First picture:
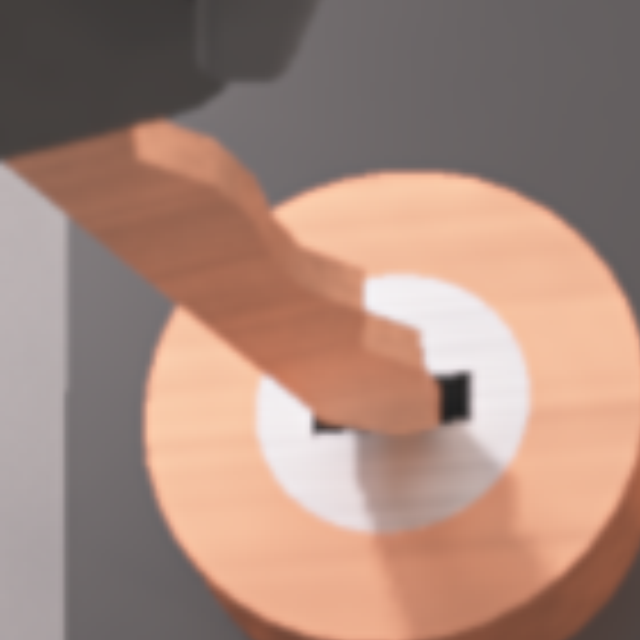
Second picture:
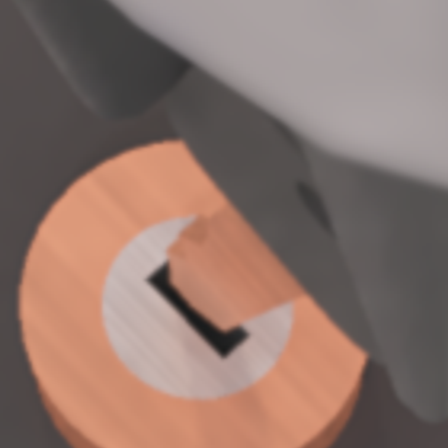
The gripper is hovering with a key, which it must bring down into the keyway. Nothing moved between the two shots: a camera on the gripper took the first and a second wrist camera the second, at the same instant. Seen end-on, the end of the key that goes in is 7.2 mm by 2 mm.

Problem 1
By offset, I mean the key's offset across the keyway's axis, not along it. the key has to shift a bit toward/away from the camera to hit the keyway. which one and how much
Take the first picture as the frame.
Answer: away, 1.1 mm
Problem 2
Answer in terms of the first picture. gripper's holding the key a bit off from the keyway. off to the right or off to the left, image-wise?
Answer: to the right
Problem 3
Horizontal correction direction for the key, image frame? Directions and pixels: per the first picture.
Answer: left
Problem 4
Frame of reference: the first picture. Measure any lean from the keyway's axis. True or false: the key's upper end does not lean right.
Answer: true
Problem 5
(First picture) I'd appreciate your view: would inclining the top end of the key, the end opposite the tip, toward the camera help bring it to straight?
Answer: Yes
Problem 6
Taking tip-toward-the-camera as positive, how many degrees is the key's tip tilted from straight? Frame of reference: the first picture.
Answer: 6 degrees
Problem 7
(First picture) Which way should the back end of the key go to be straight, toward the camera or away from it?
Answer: Toward the camera, by 6°.
